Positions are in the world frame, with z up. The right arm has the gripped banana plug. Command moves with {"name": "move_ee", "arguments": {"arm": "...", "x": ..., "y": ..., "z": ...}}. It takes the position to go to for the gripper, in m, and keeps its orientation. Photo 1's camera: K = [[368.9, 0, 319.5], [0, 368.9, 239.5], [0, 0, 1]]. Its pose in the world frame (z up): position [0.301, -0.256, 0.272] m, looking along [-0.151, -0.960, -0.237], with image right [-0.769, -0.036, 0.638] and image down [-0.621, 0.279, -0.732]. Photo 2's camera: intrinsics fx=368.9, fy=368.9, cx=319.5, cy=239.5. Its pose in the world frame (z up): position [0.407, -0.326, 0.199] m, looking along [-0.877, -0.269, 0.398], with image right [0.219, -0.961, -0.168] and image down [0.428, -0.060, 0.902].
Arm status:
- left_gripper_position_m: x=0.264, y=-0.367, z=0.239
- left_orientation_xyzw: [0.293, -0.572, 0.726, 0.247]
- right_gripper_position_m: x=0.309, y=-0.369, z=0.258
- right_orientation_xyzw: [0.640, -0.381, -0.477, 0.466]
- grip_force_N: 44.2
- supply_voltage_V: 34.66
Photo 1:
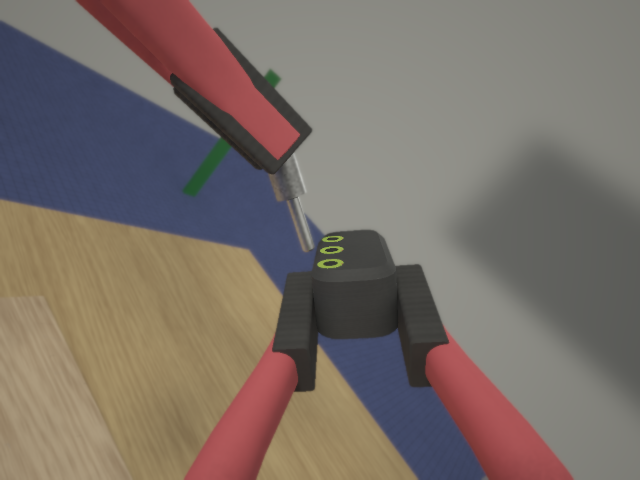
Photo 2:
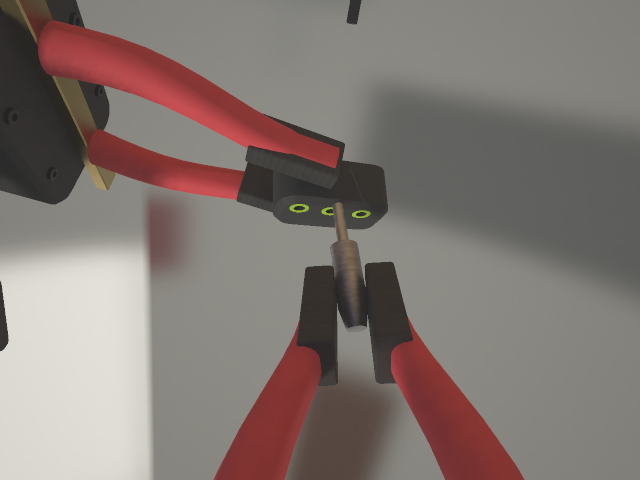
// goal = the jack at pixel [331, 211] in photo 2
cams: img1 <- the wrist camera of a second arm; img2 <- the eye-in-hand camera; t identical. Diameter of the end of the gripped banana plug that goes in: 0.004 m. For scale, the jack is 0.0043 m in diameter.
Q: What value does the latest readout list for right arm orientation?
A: [0.640, -0.381, -0.477, 0.466]
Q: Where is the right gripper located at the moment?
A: x=0.309, y=-0.369, z=0.258
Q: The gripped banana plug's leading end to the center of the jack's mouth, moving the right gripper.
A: {"name": "move_ee", "arguments": {"arm": "right", "x": 0.304, "y": -0.369, "z": 0.263}}
